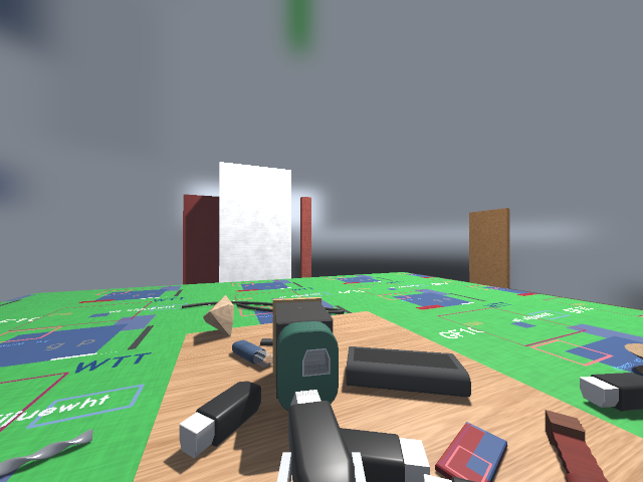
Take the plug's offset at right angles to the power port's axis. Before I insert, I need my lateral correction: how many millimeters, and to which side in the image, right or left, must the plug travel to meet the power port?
11.0 mm, right
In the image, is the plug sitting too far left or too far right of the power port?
Left
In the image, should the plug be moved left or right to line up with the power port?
Right
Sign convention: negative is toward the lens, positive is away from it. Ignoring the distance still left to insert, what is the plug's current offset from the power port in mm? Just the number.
4.8
